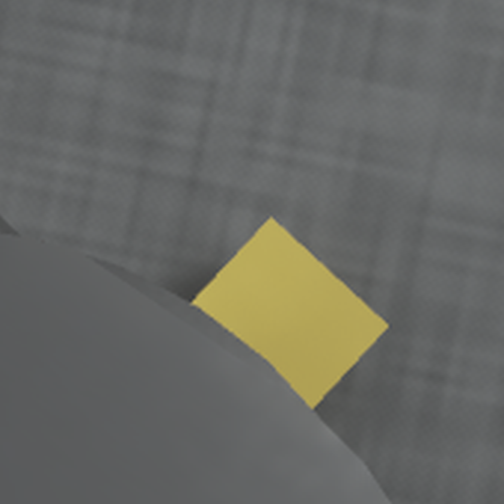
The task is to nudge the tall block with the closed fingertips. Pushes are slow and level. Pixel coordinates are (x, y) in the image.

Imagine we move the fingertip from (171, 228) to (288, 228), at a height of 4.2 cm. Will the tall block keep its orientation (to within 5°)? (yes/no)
no
